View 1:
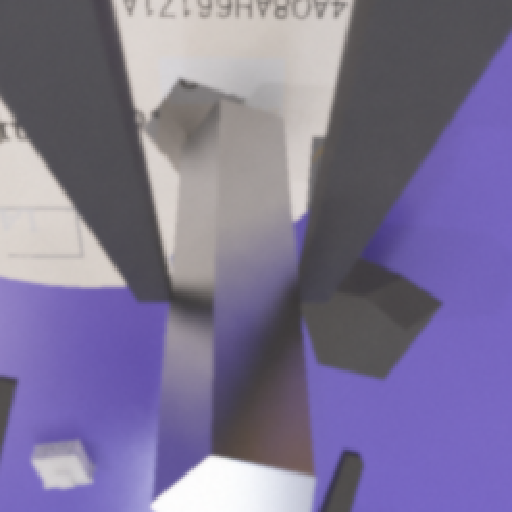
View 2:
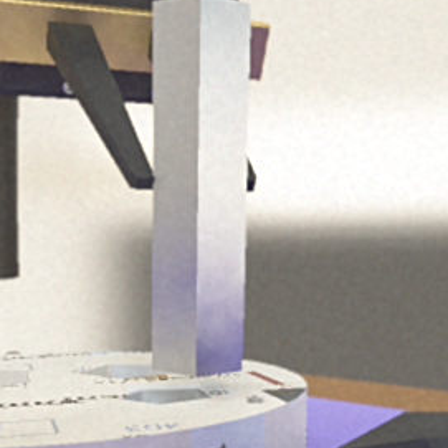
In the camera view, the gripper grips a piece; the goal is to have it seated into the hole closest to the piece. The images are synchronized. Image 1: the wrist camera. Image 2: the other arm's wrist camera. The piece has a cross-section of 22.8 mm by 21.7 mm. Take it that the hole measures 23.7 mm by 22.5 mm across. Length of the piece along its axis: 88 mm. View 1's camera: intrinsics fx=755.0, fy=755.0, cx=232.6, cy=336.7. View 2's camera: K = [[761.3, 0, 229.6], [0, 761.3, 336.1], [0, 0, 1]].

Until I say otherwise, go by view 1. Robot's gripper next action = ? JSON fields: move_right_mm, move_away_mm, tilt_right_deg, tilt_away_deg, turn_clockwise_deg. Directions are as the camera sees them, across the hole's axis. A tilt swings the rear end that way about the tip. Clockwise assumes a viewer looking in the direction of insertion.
{"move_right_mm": -8.6, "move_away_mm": 0.1, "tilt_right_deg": -1, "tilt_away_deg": -4, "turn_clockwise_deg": 1}
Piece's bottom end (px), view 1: (237, 146)
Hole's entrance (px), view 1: (198, 130)
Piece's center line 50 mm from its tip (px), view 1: (238, 309)
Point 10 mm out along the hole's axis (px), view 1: (196, 152)
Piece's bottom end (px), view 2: (197, 367)
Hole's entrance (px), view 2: (165, 395)
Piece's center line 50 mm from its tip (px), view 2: (200, 168)
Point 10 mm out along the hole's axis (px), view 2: (164, 356)
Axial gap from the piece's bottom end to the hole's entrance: 7 mm
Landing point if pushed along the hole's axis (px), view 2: (198, 393)
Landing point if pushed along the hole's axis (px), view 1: (237, 131)
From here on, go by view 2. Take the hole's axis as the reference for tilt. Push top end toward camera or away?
away
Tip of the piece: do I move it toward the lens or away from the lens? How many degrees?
Toward the lens, 4°
